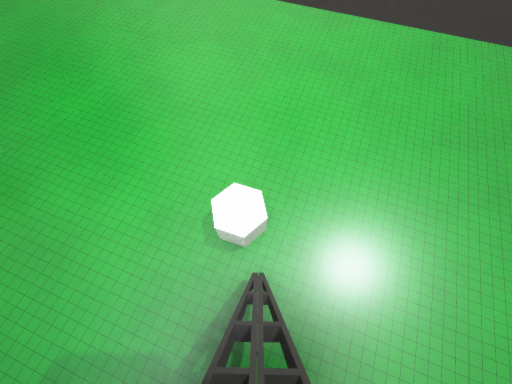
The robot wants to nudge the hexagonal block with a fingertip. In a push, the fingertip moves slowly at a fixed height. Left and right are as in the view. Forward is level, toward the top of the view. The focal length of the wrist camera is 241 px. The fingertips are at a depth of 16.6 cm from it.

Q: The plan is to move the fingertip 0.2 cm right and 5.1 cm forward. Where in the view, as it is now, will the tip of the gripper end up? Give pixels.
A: (260, 207)

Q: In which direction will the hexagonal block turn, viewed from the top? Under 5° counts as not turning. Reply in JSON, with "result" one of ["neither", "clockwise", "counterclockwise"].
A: {"result": "counterclockwise"}

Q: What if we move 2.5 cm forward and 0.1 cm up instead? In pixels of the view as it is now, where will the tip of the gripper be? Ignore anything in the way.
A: (257, 239)

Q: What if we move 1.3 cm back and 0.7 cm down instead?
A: (258, 296)

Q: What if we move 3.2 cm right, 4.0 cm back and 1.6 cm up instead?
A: (315, 347)
